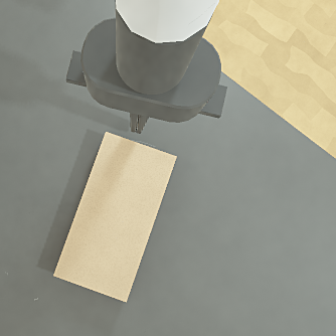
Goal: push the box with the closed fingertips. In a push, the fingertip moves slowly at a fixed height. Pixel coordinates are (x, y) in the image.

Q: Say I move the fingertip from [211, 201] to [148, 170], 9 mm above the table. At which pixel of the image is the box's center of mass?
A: [115, 215]

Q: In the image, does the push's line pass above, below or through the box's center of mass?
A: Above it

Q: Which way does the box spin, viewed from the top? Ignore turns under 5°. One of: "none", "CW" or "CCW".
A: CCW
